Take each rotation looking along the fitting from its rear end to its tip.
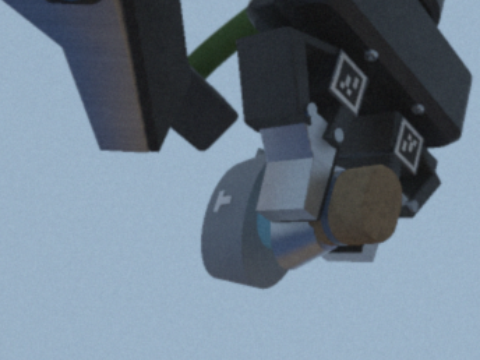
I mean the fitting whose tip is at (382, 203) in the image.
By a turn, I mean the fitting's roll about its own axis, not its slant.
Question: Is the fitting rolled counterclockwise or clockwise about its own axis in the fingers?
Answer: clockwise
